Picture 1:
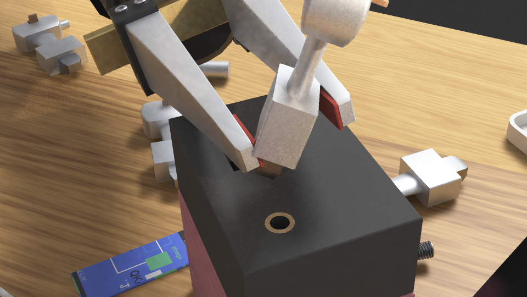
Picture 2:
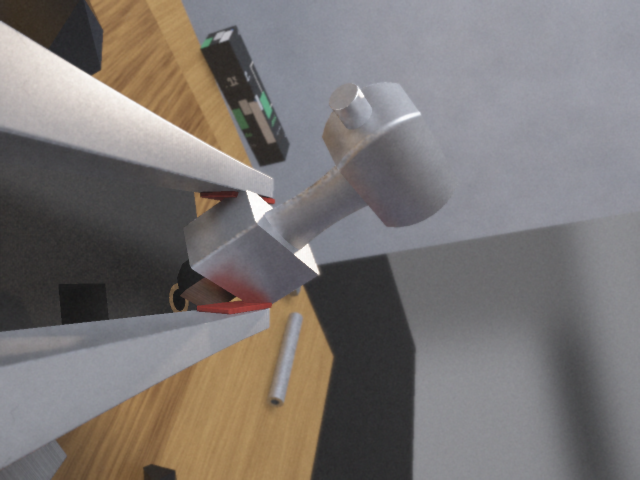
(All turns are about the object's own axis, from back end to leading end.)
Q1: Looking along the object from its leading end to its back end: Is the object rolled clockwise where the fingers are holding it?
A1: No

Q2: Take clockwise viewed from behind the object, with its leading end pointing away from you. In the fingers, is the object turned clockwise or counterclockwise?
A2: Clockwise

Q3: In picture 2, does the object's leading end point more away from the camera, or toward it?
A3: Away

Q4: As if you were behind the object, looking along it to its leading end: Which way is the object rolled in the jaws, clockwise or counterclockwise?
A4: Clockwise
